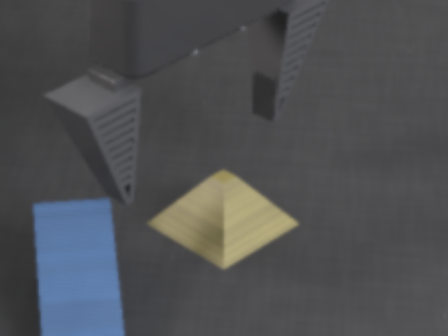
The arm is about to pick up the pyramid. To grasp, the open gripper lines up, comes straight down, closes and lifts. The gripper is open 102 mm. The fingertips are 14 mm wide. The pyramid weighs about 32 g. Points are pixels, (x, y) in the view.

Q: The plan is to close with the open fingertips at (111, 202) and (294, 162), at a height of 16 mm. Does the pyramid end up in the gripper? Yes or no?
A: No
